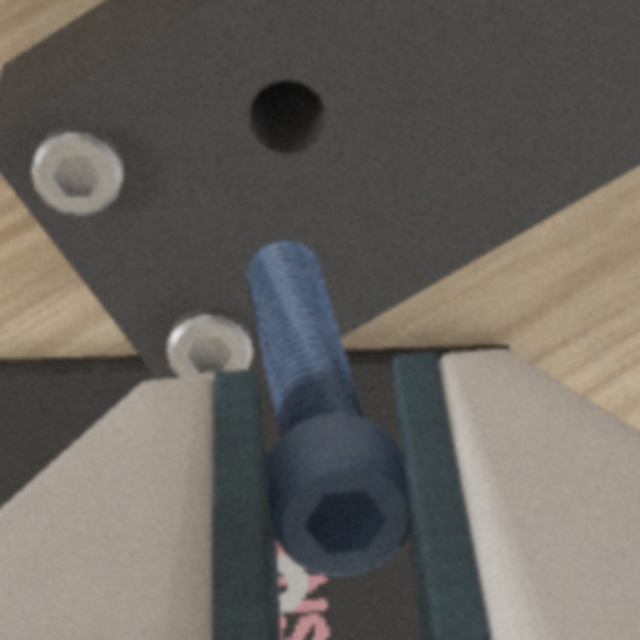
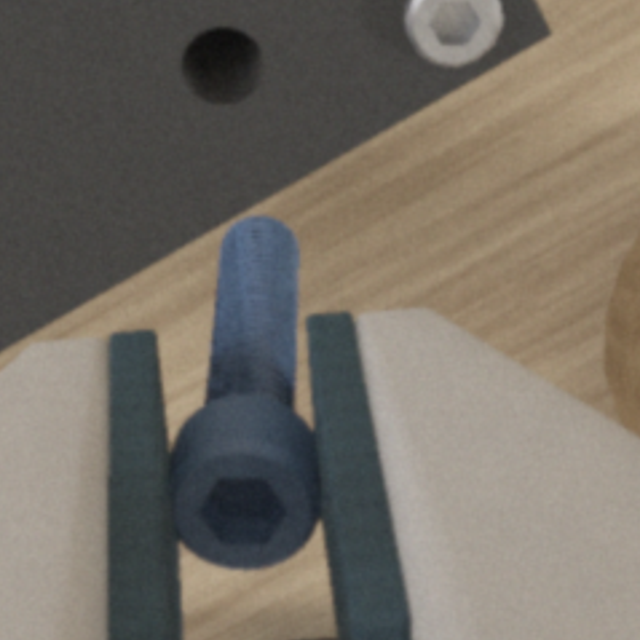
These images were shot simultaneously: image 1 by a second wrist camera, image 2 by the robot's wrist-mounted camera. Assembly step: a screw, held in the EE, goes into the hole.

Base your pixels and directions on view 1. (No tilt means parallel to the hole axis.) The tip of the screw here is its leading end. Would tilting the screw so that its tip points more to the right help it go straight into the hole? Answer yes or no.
yes

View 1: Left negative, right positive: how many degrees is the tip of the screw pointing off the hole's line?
-5°

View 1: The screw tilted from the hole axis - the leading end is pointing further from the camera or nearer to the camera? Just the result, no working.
nearer

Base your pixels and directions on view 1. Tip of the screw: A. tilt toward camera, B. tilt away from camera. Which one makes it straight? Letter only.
B

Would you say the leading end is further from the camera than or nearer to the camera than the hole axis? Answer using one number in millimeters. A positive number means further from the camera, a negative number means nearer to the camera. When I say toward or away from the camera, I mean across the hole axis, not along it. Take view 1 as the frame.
0.1

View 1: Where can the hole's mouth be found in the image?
(287, 117)

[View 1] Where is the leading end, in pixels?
(283, 273)

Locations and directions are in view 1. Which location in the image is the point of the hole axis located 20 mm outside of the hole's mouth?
(294, 217)

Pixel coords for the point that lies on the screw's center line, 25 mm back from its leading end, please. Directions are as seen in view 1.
(333, 473)

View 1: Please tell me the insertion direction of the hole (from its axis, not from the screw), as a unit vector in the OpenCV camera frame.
[-0.09, -0.51, 0.85]

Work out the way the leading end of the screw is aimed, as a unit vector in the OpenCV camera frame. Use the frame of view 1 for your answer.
[-0.17, -0.54, 0.83]

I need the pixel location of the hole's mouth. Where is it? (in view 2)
(222, 66)

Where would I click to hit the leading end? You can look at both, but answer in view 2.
(260, 250)

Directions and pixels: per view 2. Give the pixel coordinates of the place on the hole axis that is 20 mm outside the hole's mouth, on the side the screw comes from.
(236, 186)

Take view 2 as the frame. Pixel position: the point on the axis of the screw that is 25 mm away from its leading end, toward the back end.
(246, 460)

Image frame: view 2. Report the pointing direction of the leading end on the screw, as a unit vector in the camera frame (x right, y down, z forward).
[0.00, -0.52, 0.86]

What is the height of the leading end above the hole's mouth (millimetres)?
29.1 mm

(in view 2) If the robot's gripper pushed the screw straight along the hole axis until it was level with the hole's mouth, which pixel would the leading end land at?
(237, 64)

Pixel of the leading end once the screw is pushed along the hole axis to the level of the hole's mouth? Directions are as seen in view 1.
(274, 118)

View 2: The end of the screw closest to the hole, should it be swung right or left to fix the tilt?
It should be swung left.

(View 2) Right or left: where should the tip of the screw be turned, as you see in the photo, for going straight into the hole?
left
